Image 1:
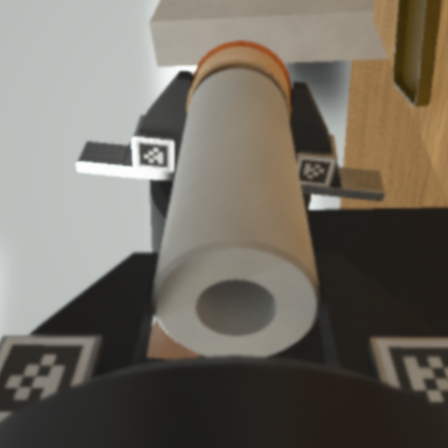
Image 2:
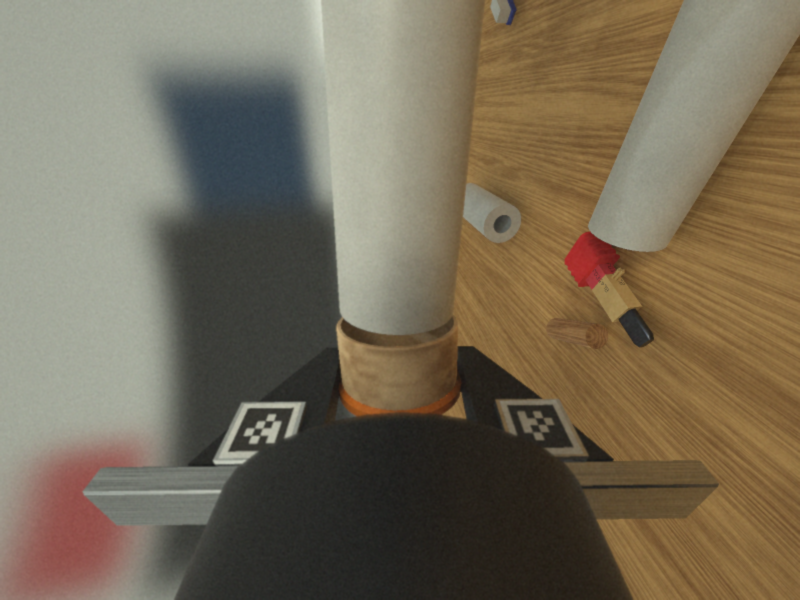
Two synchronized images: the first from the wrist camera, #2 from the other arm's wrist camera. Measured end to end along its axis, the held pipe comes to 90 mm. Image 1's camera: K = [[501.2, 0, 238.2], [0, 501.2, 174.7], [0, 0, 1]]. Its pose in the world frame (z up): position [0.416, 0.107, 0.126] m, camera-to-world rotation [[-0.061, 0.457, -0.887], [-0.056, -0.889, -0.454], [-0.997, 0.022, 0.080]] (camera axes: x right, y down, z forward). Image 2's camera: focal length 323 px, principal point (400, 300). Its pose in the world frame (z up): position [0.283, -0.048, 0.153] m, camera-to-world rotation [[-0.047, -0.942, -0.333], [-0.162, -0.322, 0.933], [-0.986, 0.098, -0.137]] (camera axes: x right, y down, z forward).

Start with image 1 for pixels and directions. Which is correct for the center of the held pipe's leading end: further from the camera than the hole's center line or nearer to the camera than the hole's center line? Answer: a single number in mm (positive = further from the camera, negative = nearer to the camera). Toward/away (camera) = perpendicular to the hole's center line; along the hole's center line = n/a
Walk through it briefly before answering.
Image 1: tip at (237, 115), hole at (238, 111)
Image 2: tip at (396, 306), hole at (397, 320)
Let g be the gap along the axis, d the offset away from image 1's camera, and s the offset to the right in image 1
s ≈ 0.0 mm
In image 1 it looks 1.6 mm out along the axis: 0.34 g + 0.94 d = 1.6
In image 2 it looks 4.4 mm out along the axis: 0.92 g - 0.39 d - 0.02 s = 4.4
Solving: g = 4.8 mm, d = 0.0 mm
=> 0.0

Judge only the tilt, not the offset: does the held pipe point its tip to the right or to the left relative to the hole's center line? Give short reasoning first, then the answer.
Tip at (237, 115)
50 mm back along its center line: (237, 196)
If it were straight, that would be at (228, 181)
The difference has a component of 10.6 px to the right
At about 3.71 px/mm, that's 10.6 / 3.71 = 2.9 mm
Its tail end leans asin(2.9 / 50) = 3° that way, so its tip points to the left
=> left

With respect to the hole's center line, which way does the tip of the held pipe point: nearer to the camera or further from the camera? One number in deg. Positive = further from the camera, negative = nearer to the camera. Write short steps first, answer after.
If it were straight, the held pipe would be seen about 21° from end-on
It's seen about 26° from end-on
Its tail end leans 26 - 21 = 5° further from the camera, so its tip points nearer to the camera
=> -5
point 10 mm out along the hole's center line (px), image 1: (237, 120)
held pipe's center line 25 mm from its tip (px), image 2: (398, 224)
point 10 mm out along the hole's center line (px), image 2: (396, 290)
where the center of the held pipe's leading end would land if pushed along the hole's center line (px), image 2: (397, 320)
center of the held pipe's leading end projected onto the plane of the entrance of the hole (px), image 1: (238, 110)

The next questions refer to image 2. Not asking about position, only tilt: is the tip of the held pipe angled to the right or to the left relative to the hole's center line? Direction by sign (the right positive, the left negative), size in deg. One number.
-3

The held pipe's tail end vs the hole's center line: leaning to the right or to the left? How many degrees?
3 degrees right

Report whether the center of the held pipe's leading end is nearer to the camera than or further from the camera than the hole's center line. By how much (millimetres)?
0.0 mm
